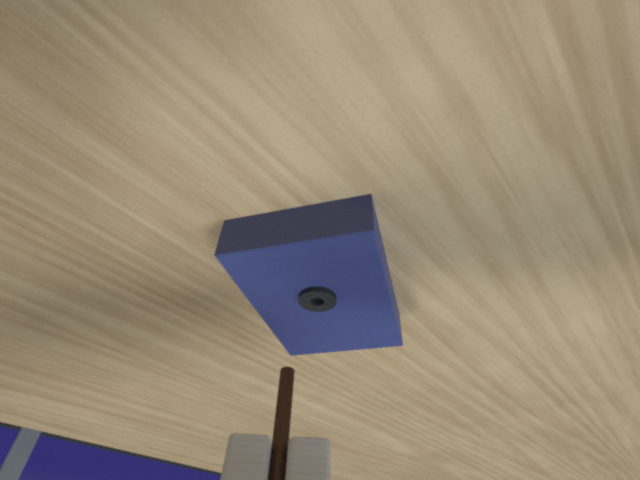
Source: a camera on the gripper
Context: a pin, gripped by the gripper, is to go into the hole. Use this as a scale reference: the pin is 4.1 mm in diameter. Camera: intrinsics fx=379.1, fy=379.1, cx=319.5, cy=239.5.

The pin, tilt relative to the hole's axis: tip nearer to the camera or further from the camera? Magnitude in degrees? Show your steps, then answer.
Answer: Tip at (287, 370)
20 mm back along its center line: (280, 445)
If it were straight, that would be at (280, 450)
The difference has a component of 3.2 px nearer to the camera
At about 1.02 px/mm, that's 3.2 / 1.02 = 3.1 mm
Its rear end leans asin(3.1 / 20) = 9° that way, so its tip points further from the camera
Final answer: 9° further
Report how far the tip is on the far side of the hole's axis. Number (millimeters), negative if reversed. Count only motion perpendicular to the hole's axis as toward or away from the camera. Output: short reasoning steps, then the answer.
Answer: Tip at (287, 370), hole at (317, 302)
Gap along the axis ≈ 20.8 mm
Pushed straight in, it lands at (293, 306)
Its miss has a component of 6.1 px further from the camera
Scale that way ≈ 1.7 px/mm
Offset = 6.1 / 1.7 = 3.6 mm
Final answer: 3.6
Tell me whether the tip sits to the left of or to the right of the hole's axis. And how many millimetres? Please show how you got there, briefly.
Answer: Tip at (287, 370), hole at (317, 302)
Gap along the axis ≈ 20.8 mm
Pushed straight in, it lands at (293, 306)
Its miss has a component of 23.2 px to the left
Scale that way ≈ 3.19 px/mm
Offset = 23.2 / 3.19 = 7.3 mm
Final answer: 7.3 mm left
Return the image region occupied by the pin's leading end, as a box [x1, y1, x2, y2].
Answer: [280, 366, 294, 374]
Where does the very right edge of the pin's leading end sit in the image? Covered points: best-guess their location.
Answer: (294, 371)
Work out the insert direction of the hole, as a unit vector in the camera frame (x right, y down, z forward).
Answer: [0.04, -0.75, 0.66]
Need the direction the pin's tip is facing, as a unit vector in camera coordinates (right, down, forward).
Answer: [0.02, -0.64, 0.77]
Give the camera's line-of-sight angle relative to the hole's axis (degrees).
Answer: 58
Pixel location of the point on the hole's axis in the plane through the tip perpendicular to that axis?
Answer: (314, 366)
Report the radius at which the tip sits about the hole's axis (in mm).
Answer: 8.1
